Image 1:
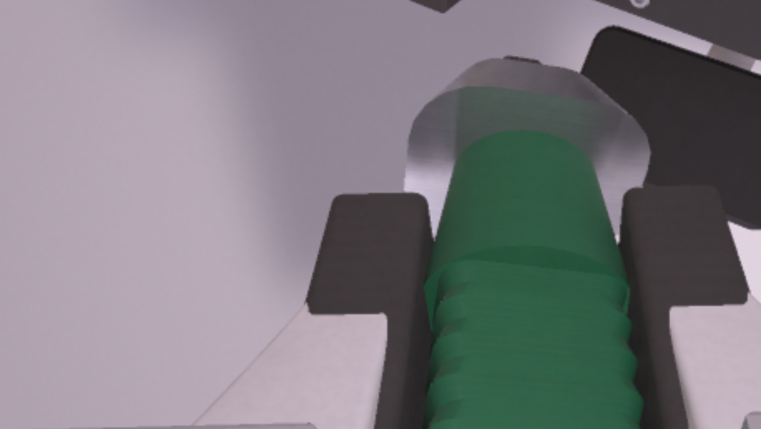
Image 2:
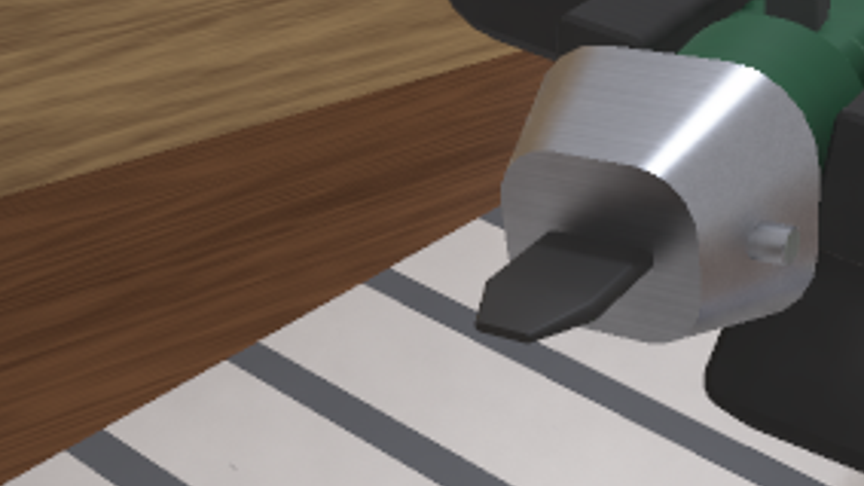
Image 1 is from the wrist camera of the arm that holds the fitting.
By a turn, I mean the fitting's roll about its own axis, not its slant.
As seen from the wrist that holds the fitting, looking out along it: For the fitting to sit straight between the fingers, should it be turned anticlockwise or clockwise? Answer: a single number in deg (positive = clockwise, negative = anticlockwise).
-11
